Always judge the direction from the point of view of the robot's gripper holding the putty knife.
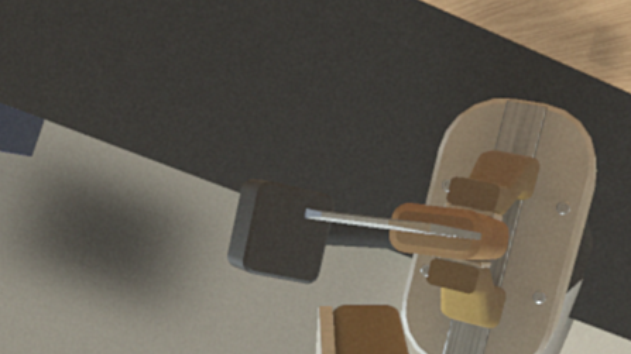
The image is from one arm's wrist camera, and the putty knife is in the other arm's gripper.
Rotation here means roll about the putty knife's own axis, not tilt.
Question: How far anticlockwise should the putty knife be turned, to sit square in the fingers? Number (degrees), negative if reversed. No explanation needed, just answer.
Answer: +6
